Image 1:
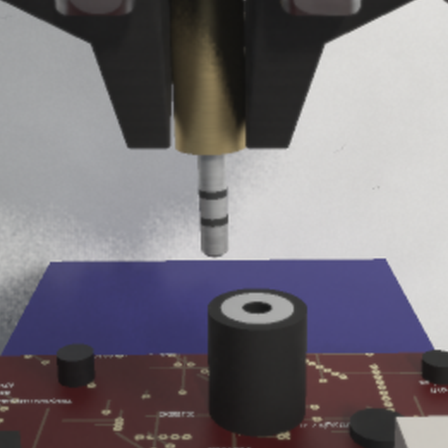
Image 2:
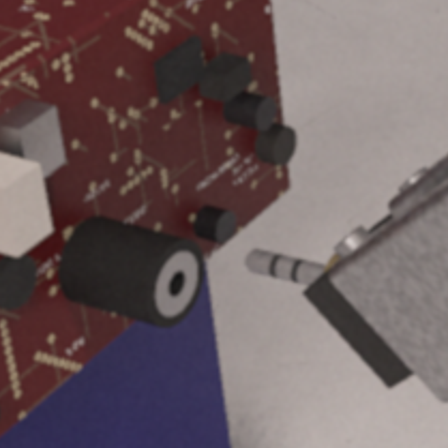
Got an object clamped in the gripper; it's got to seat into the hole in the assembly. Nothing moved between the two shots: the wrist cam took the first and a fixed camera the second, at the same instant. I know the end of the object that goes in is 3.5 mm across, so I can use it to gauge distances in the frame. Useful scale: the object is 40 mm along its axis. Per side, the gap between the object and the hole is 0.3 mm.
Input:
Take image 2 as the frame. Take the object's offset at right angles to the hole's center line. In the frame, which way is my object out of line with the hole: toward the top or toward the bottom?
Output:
top
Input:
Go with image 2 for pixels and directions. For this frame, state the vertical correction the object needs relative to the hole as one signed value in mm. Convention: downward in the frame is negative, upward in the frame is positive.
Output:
-6.2 mm
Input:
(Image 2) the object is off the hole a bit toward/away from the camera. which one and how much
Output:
away, 2.0 mm
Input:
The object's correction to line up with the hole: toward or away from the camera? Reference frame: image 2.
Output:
Toward
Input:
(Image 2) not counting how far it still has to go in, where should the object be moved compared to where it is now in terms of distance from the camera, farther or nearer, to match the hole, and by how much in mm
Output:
nearer, 2.0 mm
